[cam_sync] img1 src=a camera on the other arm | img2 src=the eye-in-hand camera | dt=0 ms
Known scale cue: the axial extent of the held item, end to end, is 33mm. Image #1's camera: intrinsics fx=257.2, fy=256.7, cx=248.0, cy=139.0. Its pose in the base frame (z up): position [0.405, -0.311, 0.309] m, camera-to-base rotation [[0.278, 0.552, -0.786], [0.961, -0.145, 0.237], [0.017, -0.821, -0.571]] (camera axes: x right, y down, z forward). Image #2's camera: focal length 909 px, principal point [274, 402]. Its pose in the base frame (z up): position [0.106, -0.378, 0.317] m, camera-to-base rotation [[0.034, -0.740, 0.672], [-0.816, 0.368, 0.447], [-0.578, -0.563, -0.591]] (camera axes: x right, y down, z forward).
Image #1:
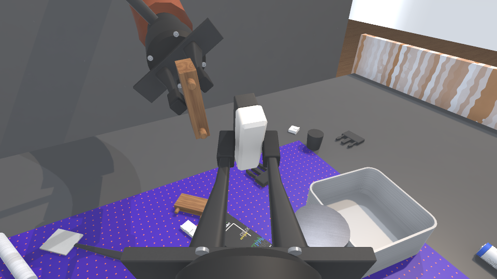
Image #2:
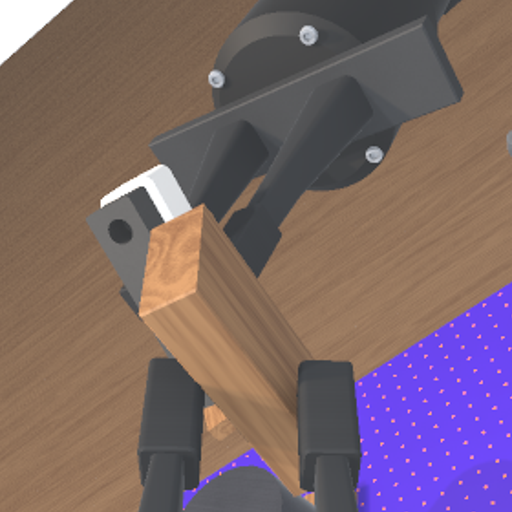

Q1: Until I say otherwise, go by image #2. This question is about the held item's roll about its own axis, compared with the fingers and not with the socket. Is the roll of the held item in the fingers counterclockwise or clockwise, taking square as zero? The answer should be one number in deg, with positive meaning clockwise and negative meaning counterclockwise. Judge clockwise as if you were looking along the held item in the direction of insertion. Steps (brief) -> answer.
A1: Across its leading end, its midline runs from [241, 295] to [264, 285]
Square in the fingers, that would run from [239, 290] to [265, 291]
So it's rolled about 31° counterclockwise
Answer: -31
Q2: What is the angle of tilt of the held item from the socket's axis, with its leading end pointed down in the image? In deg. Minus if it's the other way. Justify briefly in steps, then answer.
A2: Leading end at [252, 290]
30 mm back along its center line: [251, 393]
If it were straight, that would be at [206, 352]
The difference has a component of 41.2 px down in the image
At about 4.97 px/mm, that's 41.2 / 4.97 = 8.3 mm
Its tail end leans asin(8.3 / 30) = 16° that way, so its leading end points up in the image
Answer: -16
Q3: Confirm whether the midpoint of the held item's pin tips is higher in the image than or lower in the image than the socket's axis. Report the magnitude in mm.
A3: Higher, 12.2 mm
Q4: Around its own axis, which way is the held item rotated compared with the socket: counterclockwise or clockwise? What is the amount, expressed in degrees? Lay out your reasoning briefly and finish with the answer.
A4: Across its leading end, its midline runs from [241, 295] to [264, 285]
Matched to the socket, that would run from [241, 296] to [264, 285]
So it's rolled about 2° clockwise
Answer: Clockwise, 2°
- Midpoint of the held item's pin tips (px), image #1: [198, 113]
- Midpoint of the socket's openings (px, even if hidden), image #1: [242, 120]
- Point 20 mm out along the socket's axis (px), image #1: [235, 98]
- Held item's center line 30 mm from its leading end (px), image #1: [191, 94]
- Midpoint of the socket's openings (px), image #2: [165, 308]
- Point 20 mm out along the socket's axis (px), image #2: [132, 344]
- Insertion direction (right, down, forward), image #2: [0.25, -0.47, 0.85]
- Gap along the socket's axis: 13.5 mm
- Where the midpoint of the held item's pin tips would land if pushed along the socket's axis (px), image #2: [269, 268]
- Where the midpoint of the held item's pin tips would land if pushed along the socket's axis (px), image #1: [201, 129]
